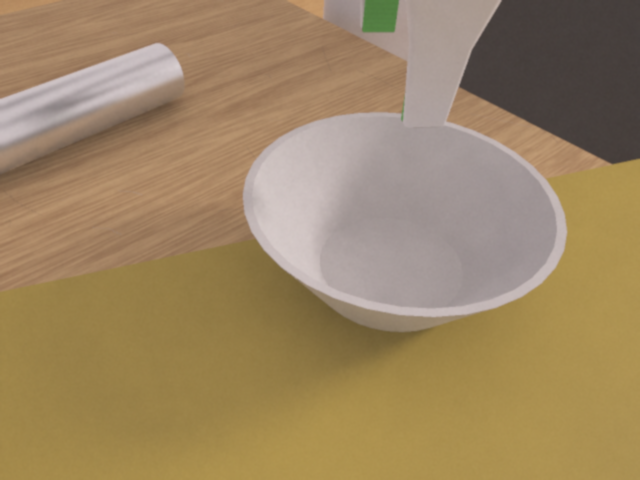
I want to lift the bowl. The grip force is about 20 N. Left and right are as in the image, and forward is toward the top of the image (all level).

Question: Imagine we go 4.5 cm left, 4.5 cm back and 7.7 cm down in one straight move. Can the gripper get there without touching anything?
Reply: No
